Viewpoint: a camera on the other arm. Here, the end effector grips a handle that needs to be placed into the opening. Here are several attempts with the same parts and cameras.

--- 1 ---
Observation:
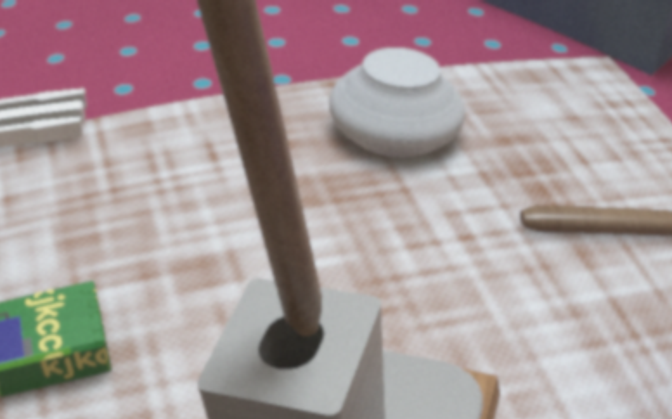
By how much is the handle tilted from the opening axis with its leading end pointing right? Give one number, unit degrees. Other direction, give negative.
4.2
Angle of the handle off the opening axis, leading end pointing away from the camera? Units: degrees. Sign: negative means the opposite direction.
2.1

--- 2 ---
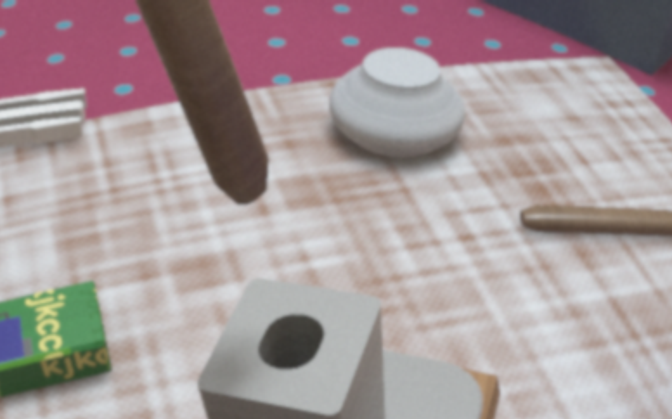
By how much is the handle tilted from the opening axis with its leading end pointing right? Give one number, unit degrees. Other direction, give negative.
10.1
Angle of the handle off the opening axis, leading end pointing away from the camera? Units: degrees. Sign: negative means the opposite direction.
-4.8

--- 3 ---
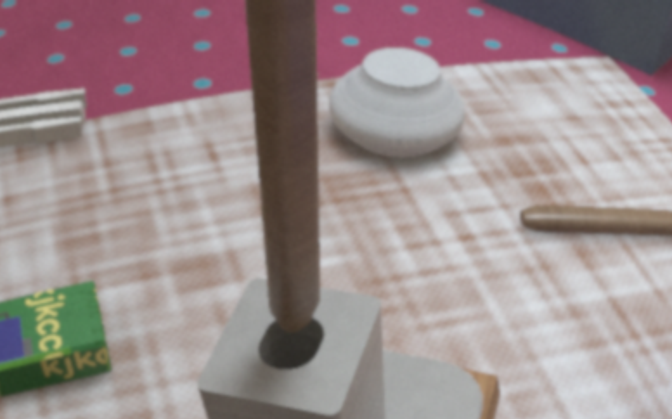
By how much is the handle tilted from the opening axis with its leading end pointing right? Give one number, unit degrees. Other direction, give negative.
-3.6
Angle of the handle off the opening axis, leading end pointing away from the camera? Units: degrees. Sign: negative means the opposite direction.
4.0

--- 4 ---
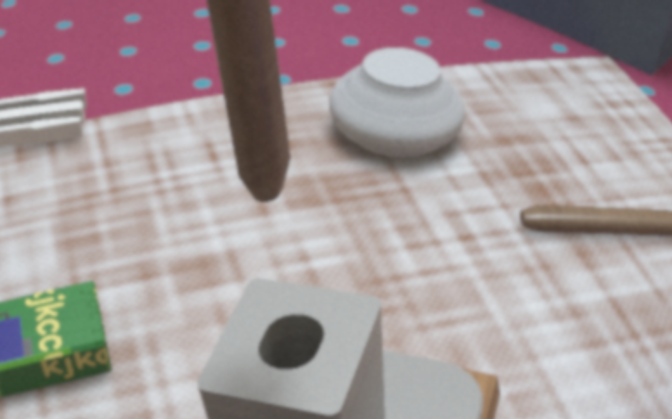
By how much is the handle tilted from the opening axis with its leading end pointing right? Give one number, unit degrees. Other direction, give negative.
0.0
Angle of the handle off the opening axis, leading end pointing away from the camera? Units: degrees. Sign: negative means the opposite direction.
0.0

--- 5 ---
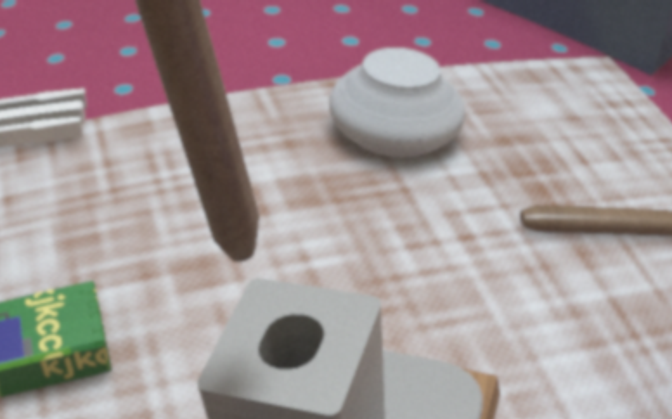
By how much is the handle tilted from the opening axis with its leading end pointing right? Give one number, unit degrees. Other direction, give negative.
4.6
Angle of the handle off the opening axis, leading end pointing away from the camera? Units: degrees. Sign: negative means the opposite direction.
-1.8

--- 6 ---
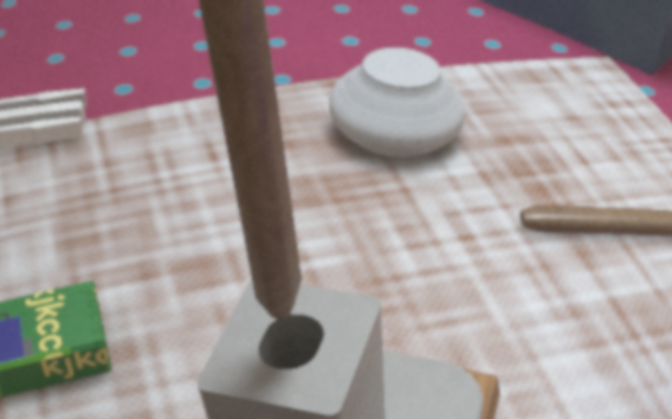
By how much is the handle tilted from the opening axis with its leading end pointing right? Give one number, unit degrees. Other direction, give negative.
0.2
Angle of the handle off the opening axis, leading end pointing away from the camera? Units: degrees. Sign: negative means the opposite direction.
-0.1

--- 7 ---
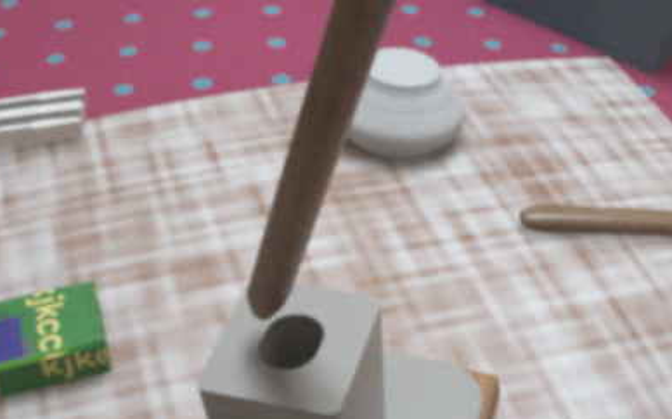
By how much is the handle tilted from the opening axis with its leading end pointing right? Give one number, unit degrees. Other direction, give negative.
-17.5
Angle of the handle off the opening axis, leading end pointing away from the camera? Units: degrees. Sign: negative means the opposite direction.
9.2

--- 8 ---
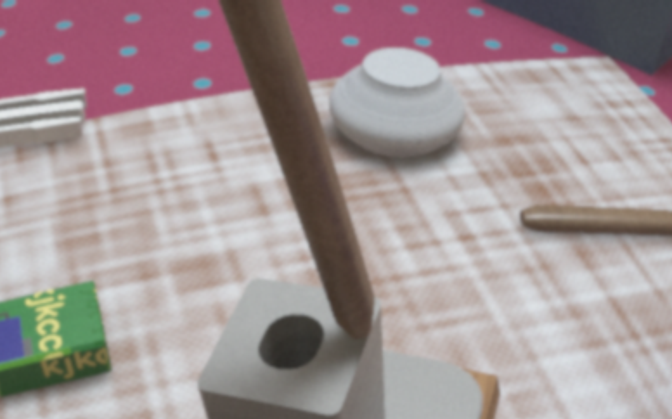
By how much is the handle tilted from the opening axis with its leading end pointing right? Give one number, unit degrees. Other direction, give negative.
10.2
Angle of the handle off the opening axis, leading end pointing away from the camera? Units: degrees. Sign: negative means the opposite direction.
-3.8
